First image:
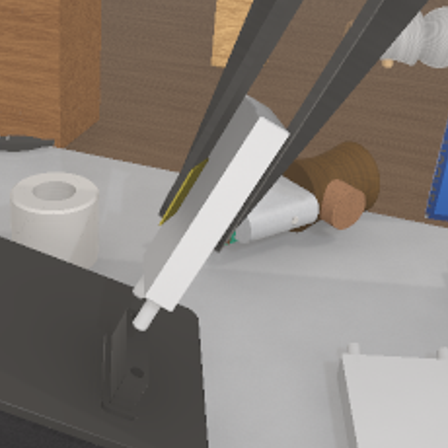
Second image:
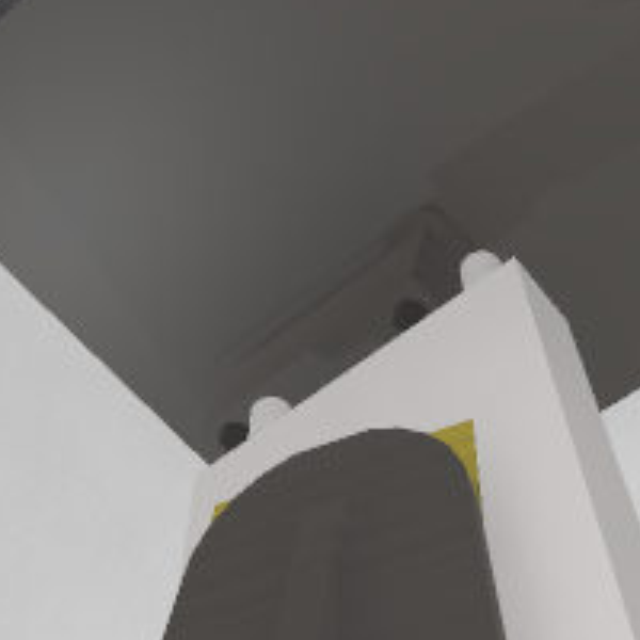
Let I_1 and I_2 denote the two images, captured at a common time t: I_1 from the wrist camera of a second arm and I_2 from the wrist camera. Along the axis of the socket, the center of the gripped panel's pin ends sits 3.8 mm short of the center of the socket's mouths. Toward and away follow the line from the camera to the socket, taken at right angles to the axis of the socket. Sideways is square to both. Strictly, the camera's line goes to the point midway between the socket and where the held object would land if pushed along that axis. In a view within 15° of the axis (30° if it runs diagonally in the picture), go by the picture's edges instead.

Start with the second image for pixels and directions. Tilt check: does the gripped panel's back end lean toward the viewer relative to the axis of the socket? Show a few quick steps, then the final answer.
Tip at [374, 340]
10 mm back along its center line: [378, 397]
If it were straight, that would be at [354, 400]
The difference has a component of 9.6 px toward the viewer
At about 8.5 px/mm, that's 9.6 / 8.5 = 1.1 mm
Its back end leans asin(1.1 / 10) = 6° that way, so its tip points away from the viewer
Answer: Yes
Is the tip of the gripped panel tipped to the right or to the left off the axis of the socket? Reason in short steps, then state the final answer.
Tip at [374, 340]
10 mm back along its center line: [378, 397]
If it were straight, that would be at [354, 400]
The difference has a component of 21.5 px to the right
At about 10.53 px/mm, that's 21.5 / 10.53 = 2.0 mm
Its back end leans asin(2.0 / 10) = 12° that way, so its tip points to the left
Answer: Left
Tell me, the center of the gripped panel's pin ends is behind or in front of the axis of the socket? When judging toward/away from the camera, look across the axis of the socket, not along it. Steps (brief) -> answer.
The second image: tip at [374, 340], socket at [320, 380]
The first image: tip at [137, 311], socket at [137, 344]
Let g be the gap along the axis, d the offset away from the second image's camera, and s the offset to the right in the second image
s ≈ 3.9 mm
In the second image it looks -5.6 mm out along the axis: 0.63 g + 0.78 d - 0.02 s = -5.6
In the first image it looks 8.4 mm out along the axis: 0.85 g - 0.36 d + 0.38 s = 8.4
Solving: g = 3.8 mm, d = -10.2 mm
Answer: In front
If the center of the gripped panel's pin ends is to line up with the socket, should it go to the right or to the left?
Left
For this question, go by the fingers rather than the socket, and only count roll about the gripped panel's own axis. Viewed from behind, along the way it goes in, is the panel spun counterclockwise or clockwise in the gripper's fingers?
counterclockwise
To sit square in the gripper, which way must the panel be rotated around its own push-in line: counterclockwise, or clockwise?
It must be rotated clockwise, by 15 degrees.
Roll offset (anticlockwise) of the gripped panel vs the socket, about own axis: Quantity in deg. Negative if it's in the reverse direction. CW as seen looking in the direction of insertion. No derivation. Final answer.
-6
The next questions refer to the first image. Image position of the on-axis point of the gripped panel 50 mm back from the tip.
[235, 160]
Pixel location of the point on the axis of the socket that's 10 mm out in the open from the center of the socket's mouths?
[152, 317]
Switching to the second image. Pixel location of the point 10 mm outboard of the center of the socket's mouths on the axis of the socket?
[298, 439]
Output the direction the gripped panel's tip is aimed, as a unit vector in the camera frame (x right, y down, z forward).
[-0.06, -0.32, 0.94]
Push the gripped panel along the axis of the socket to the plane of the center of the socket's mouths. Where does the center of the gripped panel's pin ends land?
[381, 319]
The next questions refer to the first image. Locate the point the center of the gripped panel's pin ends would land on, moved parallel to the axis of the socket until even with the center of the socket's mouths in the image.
[132, 321]
